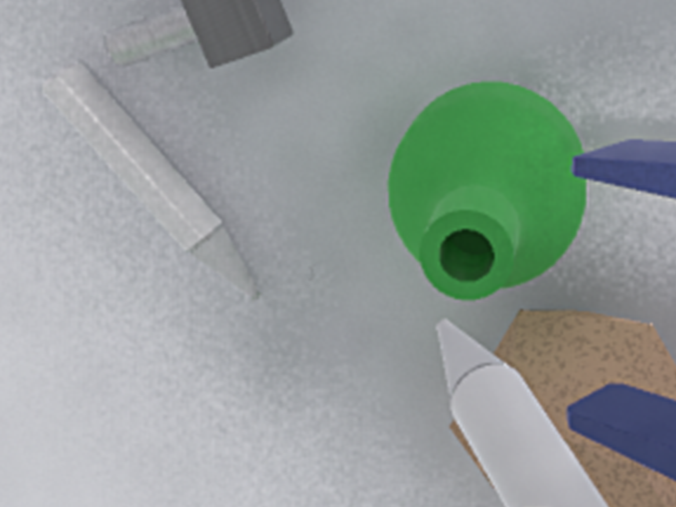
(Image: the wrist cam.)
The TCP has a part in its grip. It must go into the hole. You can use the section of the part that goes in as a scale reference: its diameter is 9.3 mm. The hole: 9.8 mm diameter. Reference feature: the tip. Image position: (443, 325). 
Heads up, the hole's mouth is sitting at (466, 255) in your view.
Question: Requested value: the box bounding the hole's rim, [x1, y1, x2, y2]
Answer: [438, 228, 494, 282]
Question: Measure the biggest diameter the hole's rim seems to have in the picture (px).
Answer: 56 px
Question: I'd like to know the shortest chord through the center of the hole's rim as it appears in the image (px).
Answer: 53 px
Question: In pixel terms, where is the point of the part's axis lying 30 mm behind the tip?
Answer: (521, 452)
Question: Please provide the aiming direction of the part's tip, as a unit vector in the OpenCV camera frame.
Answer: [-0.41, -0.49, 0.76]
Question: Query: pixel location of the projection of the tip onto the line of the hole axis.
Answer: (432, 361)
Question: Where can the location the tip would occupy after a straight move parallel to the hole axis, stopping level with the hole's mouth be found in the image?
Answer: (475, 226)
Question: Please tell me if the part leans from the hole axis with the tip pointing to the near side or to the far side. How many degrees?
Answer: Near side, 5°
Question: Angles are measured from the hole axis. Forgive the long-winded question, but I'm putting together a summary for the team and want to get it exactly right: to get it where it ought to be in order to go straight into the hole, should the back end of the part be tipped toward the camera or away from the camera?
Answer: Toward
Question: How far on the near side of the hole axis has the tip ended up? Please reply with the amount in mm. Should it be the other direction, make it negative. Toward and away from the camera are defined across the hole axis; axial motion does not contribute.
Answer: +6
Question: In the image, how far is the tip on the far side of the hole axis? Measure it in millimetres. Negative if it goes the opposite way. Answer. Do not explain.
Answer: -6
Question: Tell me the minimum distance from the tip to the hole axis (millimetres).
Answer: 6 mm
